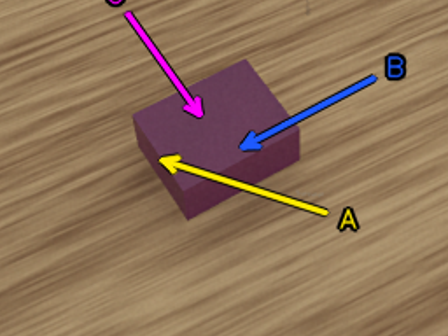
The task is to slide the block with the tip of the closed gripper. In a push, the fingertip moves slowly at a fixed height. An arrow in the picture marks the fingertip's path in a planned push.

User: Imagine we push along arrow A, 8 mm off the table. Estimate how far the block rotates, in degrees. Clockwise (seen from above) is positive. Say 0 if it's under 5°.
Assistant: 40
